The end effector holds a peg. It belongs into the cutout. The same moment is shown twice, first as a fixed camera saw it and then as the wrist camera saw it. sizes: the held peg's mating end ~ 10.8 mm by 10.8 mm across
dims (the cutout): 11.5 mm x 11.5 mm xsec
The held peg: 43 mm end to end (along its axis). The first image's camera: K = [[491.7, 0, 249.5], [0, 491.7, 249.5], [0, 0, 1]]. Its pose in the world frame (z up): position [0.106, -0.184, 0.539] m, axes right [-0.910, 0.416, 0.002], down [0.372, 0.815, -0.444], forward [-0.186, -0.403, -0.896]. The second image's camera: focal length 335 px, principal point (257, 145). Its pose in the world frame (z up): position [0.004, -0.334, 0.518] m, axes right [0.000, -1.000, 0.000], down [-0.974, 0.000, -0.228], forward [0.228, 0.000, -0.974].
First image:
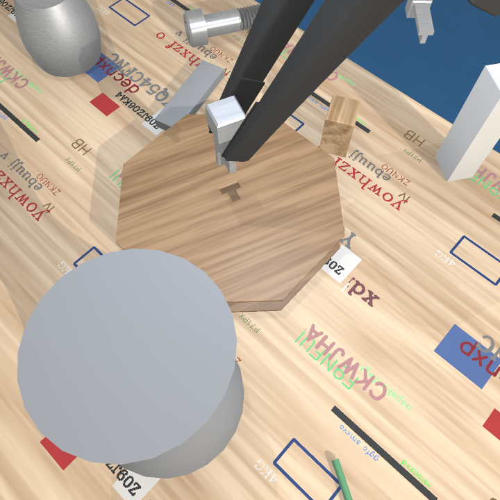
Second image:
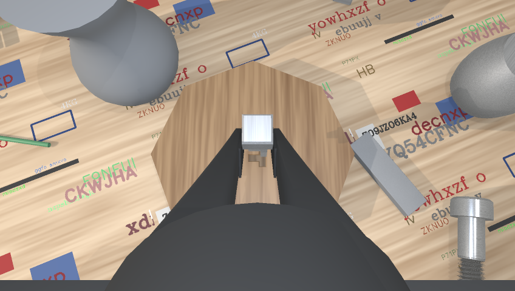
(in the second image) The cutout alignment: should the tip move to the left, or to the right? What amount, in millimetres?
left, 0.1 mm
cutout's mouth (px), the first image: (232, 192)
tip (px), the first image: (229, 165)
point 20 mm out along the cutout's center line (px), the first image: (231, 172)
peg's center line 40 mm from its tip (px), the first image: (226, 114)
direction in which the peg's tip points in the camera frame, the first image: [0.00, 0.44, 0.90]
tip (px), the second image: (257, 148)
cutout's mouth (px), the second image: (257, 157)
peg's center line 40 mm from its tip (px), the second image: (257, 130)
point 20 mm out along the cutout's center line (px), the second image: (257, 151)
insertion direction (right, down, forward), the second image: [0.00, 0.23, 0.97]
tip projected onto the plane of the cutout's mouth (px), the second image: (257, 156)
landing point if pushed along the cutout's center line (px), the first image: (230, 192)

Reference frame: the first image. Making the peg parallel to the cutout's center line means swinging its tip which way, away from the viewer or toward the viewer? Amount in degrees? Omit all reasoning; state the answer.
0°
